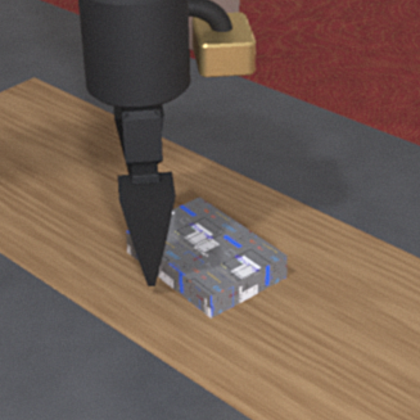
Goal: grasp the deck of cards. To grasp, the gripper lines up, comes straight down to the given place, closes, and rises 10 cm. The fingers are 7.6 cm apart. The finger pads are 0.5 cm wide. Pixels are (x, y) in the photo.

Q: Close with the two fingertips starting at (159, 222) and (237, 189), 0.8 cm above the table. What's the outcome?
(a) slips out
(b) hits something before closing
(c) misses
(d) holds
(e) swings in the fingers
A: c
